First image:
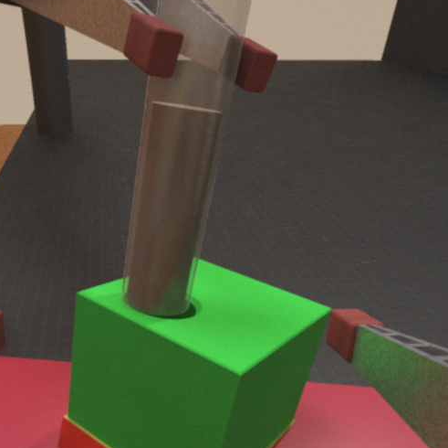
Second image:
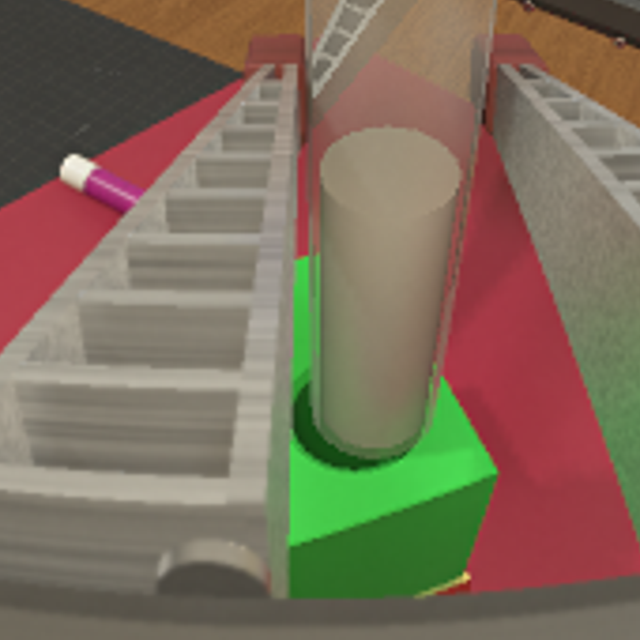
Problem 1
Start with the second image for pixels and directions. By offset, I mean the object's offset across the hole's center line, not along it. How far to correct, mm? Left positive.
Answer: 4.3 mm
